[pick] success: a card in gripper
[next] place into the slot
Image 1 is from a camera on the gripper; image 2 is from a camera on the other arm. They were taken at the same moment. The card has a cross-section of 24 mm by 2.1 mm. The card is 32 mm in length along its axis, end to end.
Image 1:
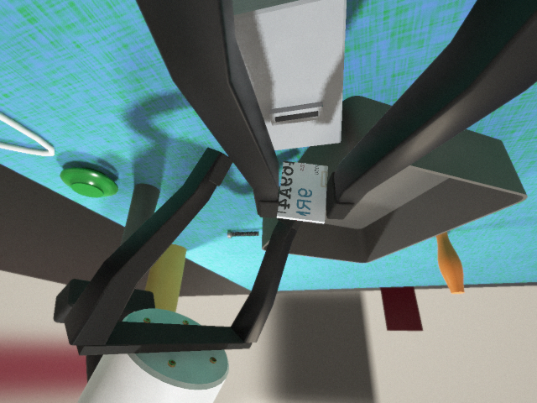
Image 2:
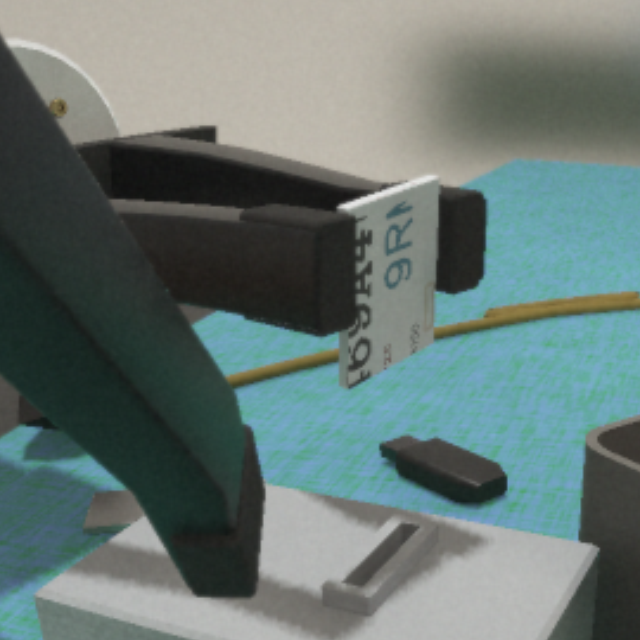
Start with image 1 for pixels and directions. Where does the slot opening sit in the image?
(296, 116)
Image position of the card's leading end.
(305, 164)
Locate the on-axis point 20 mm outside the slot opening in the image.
(297, 142)
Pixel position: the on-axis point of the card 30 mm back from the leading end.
(300, 216)
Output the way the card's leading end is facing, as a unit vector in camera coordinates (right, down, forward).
[0.13, -0.93, 0.34]
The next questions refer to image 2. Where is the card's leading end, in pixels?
(388, 364)
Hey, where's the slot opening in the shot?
(383, 552)
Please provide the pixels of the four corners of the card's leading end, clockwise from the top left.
(339, 387), (424, 340), (433, 343), (348, 390)
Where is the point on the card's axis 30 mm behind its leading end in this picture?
(390, 201)
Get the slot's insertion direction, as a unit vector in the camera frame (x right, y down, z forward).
[0.01, 0.87, 0.49]
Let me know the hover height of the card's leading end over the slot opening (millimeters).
36 mm
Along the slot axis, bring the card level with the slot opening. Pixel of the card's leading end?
(391, 543)
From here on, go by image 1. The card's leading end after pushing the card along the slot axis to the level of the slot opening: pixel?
(303, 115)
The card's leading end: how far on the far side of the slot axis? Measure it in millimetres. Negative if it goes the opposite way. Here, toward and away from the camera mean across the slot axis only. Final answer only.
0
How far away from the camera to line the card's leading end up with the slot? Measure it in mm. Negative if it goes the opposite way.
0
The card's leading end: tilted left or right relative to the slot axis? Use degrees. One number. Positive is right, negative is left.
7
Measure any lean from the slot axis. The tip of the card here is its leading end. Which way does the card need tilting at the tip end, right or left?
Left
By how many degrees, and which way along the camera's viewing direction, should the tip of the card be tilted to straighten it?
6° away from the camera
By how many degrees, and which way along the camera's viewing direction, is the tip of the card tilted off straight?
6° toward the camera
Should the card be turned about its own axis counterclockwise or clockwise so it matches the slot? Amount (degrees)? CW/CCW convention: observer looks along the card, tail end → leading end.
counterclockwise, 13°
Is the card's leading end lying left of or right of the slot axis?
right
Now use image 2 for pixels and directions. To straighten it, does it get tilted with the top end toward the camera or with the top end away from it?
Top away
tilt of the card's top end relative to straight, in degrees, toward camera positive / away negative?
+9°
